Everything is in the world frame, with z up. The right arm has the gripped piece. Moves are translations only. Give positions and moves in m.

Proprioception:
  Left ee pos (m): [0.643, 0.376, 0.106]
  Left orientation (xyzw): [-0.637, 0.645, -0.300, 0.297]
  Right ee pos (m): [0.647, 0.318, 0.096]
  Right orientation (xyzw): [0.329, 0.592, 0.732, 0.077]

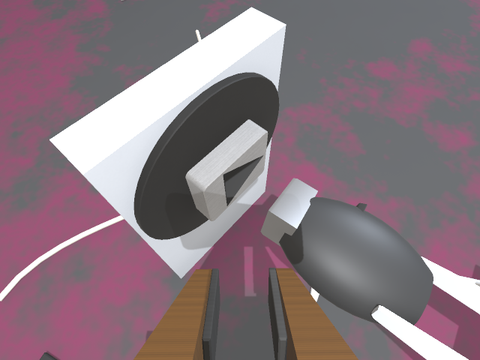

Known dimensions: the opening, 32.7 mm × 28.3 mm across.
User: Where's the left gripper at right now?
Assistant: [0.643, 0.376, 0.106]

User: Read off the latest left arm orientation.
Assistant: [-0.637, 0.645, -0.300, 0.297]

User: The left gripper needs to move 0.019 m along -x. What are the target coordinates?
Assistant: [0.624, 0.376, 0.106]
